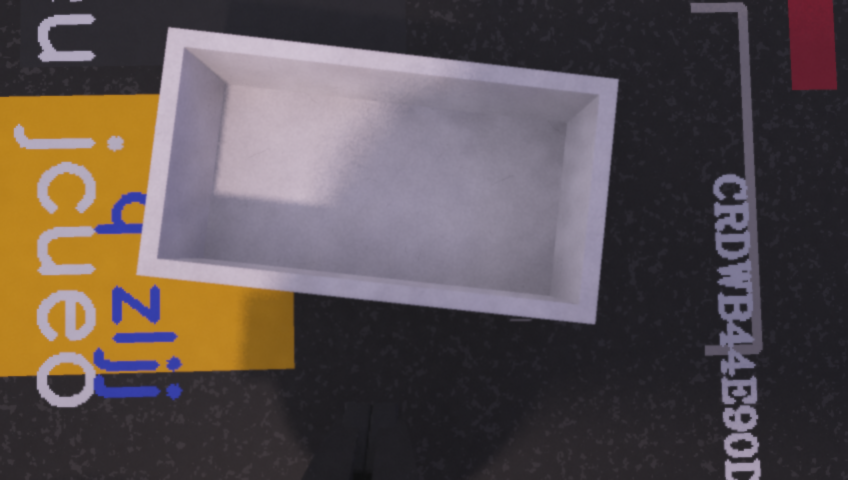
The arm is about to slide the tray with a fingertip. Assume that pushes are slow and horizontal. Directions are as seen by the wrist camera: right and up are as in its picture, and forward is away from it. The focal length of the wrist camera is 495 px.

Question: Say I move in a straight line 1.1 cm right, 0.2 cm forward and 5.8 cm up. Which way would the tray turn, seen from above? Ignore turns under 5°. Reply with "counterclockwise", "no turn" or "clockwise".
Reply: counterclockwise

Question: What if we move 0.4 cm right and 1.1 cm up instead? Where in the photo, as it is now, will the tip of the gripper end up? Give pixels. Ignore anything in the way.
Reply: [388, 369]
